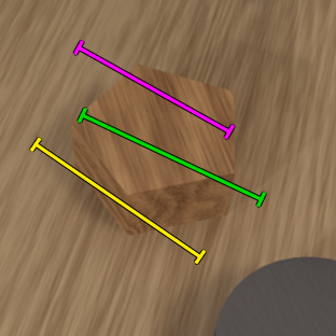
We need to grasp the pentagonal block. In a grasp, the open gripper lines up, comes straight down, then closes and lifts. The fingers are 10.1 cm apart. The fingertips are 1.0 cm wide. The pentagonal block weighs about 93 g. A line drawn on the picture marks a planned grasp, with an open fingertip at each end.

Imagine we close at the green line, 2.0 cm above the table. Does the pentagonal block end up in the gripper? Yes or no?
Yes
